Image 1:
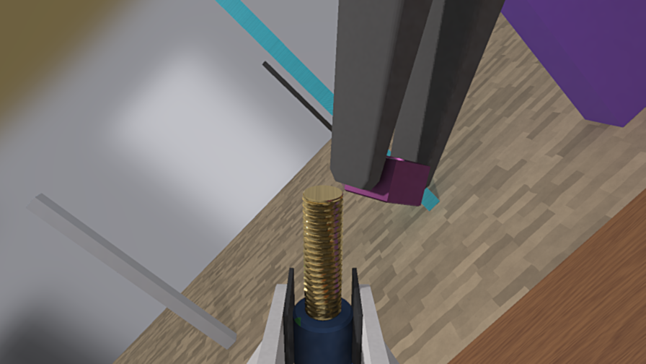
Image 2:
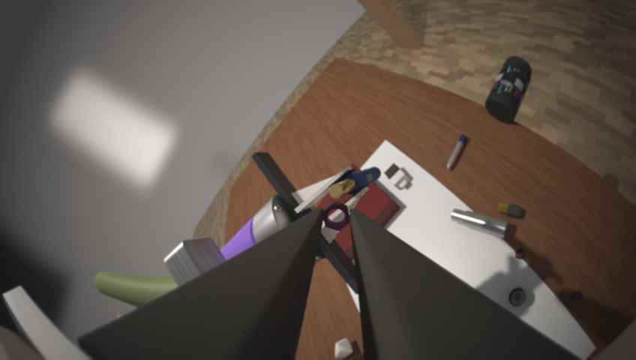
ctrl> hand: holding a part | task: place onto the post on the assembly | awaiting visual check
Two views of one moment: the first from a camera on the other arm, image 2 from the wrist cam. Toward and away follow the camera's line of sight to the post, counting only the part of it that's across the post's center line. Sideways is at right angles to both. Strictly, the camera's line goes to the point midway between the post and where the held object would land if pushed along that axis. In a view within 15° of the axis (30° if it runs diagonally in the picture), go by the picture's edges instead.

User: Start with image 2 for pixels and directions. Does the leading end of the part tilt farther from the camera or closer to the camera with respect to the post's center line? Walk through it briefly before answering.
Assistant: Leading end at (336, 214)
10 mm back along its center line: (336, 219)
If it were straight, that would be at (329, 219)
The difference has a component of 5.1 px closer to the camera
At about 1.85 px/mm, that's 5.1 / 1.85 = 2.8 mm
Its back end leans asin(2.8 / 10) = 16° that way, so its leading end points farther from the camera
So: Farther
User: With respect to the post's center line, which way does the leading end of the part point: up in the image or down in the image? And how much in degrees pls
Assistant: 10° up
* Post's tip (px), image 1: (322, 192)
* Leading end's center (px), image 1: (378, 195)
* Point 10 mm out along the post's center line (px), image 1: (322, 141)
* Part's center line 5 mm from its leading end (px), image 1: (385, 167)
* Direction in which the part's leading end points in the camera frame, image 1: [-0.21, 0.97, 0.12]
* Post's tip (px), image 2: (335, 191)
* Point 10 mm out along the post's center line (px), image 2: (329, 194)
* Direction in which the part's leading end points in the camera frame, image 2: [0.08, -0.12, 0.99]
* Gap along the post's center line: 2.3 mm
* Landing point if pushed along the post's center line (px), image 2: (337, 213)
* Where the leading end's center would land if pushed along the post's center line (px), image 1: (378, 207)
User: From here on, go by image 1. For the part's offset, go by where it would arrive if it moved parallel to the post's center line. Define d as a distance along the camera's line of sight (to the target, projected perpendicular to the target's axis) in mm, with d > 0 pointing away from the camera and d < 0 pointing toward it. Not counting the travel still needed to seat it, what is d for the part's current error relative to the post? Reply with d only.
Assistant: -6.1
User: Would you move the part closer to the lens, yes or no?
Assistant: No
